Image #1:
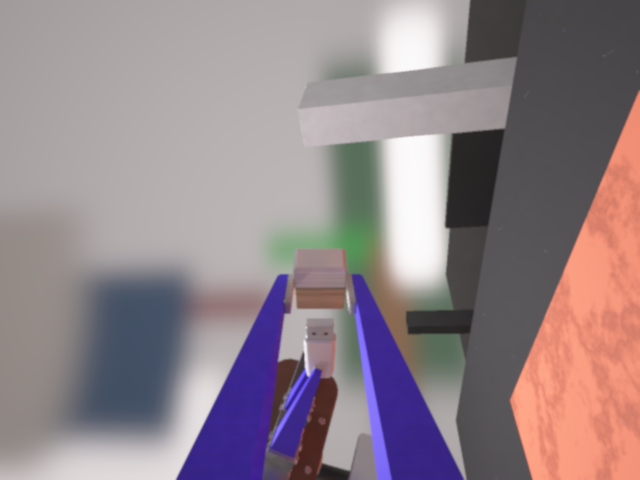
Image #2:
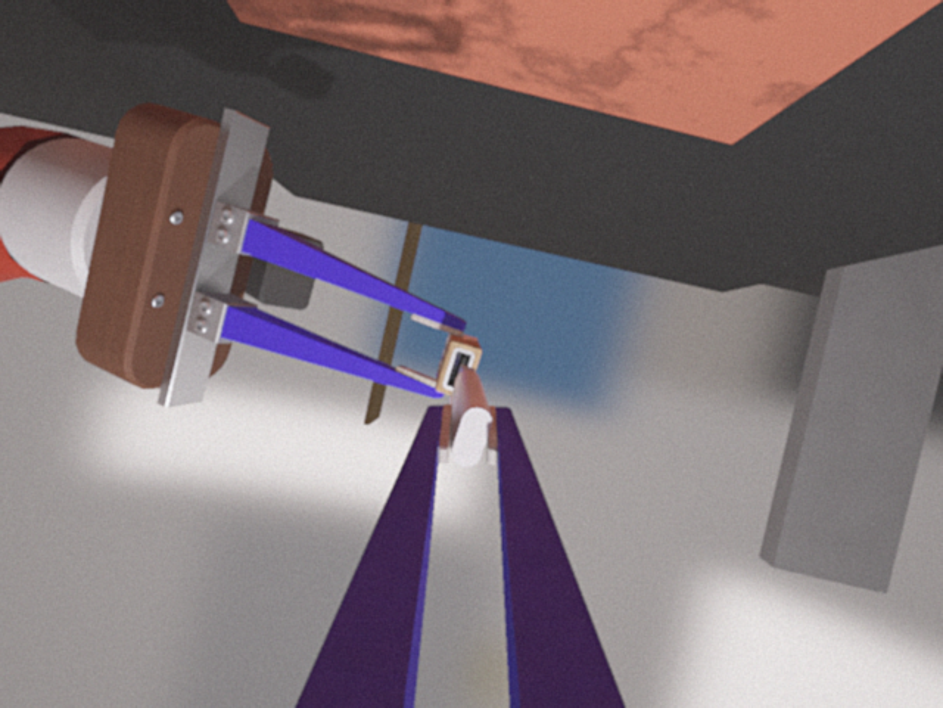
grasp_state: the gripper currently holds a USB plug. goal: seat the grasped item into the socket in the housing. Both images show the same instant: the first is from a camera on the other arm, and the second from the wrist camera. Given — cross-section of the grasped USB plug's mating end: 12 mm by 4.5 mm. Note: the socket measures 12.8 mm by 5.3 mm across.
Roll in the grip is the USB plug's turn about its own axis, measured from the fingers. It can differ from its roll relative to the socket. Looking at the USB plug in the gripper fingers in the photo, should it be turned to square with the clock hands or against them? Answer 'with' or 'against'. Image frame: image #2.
against
